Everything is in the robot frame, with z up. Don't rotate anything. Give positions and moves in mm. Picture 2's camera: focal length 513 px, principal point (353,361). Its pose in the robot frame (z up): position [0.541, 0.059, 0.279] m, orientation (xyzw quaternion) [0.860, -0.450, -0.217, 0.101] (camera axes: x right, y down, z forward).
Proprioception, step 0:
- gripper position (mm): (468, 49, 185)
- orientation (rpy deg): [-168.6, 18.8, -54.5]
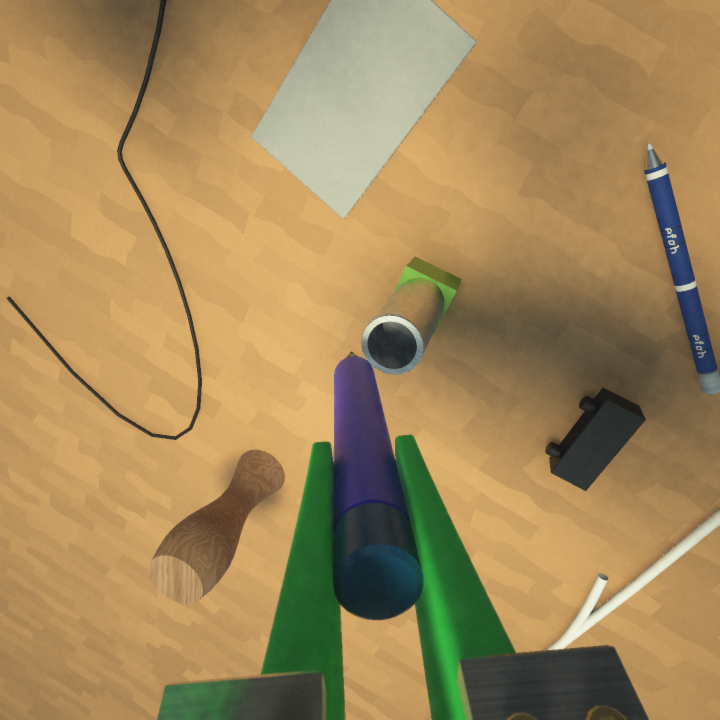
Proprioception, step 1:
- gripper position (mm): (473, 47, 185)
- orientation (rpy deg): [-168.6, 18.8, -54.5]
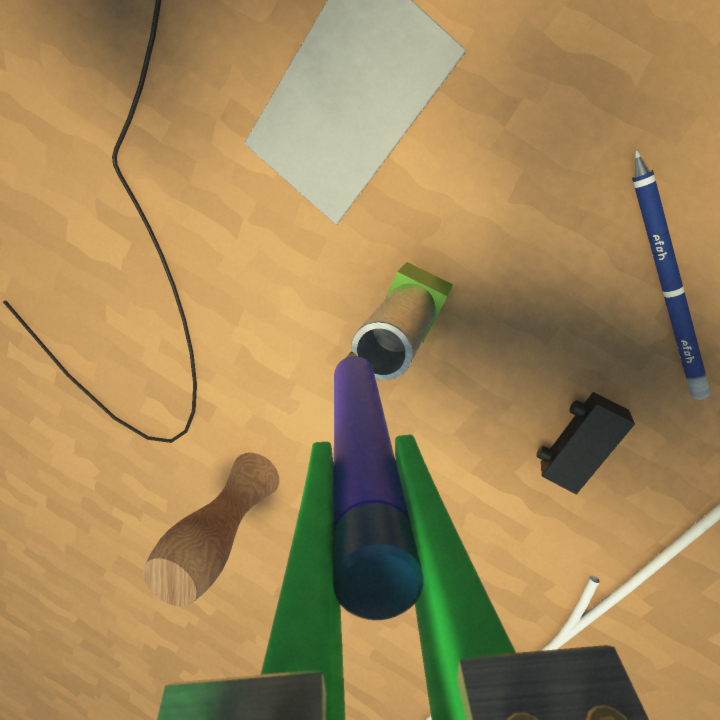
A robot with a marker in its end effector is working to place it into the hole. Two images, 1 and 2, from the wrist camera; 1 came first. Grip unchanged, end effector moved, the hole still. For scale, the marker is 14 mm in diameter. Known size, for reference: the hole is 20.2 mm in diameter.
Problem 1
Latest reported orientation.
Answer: [-168.6, 18.8, -54.5]

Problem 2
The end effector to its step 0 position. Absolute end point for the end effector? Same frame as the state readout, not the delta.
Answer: (468, 49, 185)
